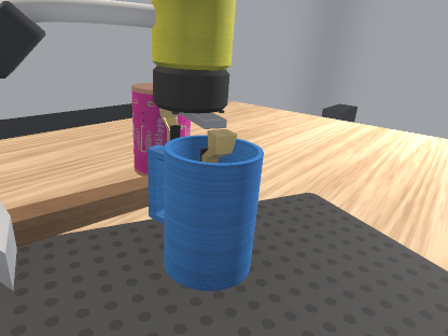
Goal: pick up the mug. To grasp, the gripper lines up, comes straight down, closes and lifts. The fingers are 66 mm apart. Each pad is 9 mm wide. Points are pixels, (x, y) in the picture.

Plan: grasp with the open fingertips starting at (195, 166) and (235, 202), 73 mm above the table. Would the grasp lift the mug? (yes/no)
no
